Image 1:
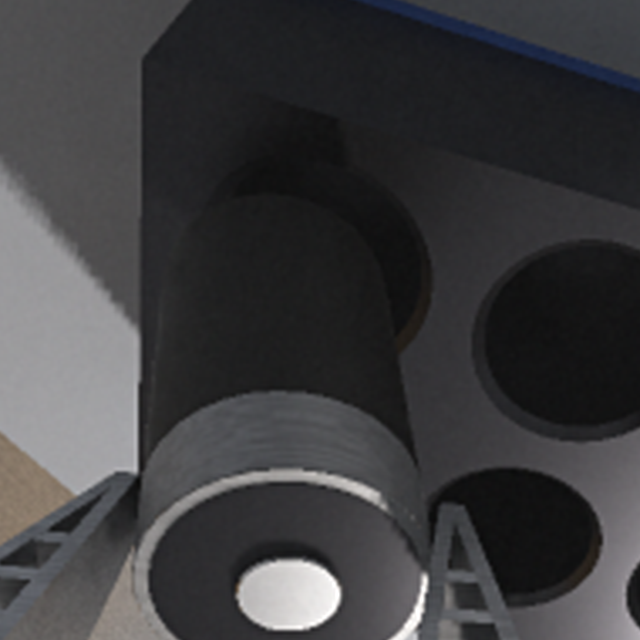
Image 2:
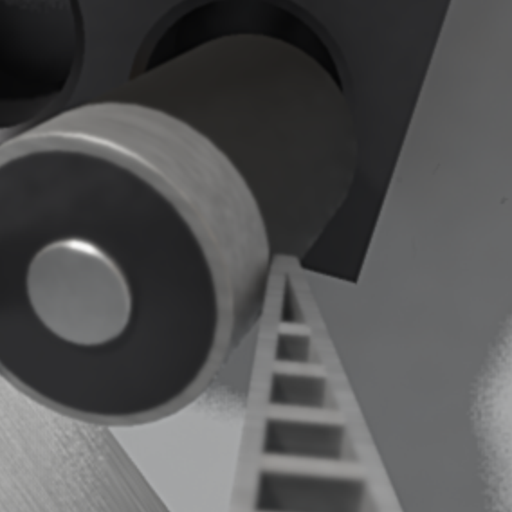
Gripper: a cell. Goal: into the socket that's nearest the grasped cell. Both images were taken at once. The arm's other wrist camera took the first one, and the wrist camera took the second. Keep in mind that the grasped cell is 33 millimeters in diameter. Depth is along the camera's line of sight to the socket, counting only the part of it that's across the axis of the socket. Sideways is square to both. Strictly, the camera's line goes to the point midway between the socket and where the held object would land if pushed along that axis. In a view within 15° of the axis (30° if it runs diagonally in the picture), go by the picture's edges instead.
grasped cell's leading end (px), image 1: [277, 302]
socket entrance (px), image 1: [315, 274]
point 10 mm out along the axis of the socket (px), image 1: [304, 306]
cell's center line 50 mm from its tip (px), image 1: [286, 522]
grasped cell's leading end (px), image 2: [254, 144]
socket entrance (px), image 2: [241, 108]
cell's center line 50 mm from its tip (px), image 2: [124, 255]
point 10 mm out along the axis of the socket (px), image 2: [235, 124]
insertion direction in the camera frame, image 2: [0.03, -0.50, 0.87]
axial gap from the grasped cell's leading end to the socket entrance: 13.2 mm
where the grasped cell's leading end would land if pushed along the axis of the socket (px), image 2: [260, 122]
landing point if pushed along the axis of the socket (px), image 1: [293, 260]

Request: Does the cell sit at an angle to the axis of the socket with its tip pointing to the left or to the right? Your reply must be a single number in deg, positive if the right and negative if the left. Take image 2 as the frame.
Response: 11.9

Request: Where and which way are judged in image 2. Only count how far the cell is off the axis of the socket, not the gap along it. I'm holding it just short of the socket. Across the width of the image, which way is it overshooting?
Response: To the right.
